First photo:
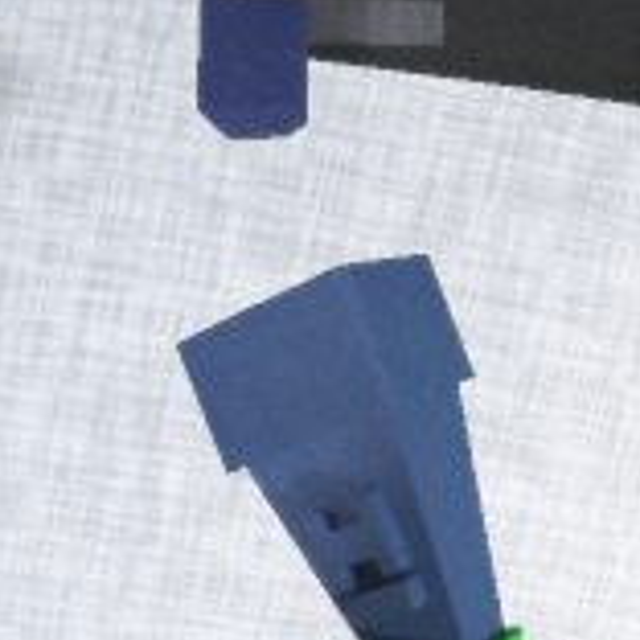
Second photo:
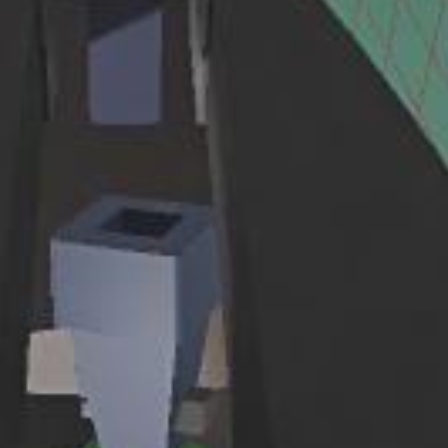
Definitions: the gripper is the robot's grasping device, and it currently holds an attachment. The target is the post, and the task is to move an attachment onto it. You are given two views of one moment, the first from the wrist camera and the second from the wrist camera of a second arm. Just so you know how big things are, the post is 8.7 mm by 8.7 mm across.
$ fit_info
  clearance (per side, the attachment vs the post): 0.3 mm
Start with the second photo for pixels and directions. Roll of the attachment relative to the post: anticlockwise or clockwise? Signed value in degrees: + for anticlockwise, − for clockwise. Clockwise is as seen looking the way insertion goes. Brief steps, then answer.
Across its leading end, its midline runs from [77, 214] to [207, 230]
Matched to the post, that would run from [70, 223] to [211, 221]
So it's rolled about 23° anticlockwise
So: +23
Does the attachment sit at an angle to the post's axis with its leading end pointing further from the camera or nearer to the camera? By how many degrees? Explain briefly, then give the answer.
Leading end at [140, 222]
30 mm back along its center line: [144, 418]
If it were straight, that would be at [140, 370]
The difference has a component of 56.7 px nearer to the camera
At about 5.16 px/mm, that's 56.7 / 5.16 = 11.0 mm
Its back end leans asin(11.0 / 30) = 22° that way, so its leading end points further from the camera
So: Further, 22°
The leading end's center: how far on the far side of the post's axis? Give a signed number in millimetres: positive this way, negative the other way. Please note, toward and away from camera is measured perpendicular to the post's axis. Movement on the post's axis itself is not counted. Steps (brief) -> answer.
The second photo: leading end at [140, 222], post at [125, 111]
The first photo: leading end at [303, 296], post at [252, 133]
Let g be the gap along the axis, d the offset away from the second photo's camera, and s the offset to the right in the second photo
s ≈ 2.0 mm
In the second photo it looks 14.9 mm out along the axis: 0.8 g - 0.59 d = 14.9
In the first photo it looks 4.8 mm across the axis (right is positive): -0.98 d + 0.17 s = 4.8
Solving: g = 15.3 mm, d = -4.6 mm
So: -4.6
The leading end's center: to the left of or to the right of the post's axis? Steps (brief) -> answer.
Leading end at [140, 222], post at [125, 111]
Gap along the axis ≈ 15.1 mm
Pushed straight on, it lands at [141, 133]
Its miss has a component of 16.0 px to the right
Scale that way ≈ 7.85 px/mm
Offset = 16.0 / 7.85 = 2.0 mm
So: Right
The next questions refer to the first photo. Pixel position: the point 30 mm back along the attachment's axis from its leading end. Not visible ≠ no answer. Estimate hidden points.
[422, 597]
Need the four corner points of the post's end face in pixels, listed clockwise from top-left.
[217, 129], [278, 126], [286, 137], [228, 140]
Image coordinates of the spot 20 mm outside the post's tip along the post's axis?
[250, 349]
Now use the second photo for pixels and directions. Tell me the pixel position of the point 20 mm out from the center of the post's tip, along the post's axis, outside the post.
[125, 227]
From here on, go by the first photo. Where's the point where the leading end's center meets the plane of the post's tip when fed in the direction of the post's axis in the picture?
[305, 135]
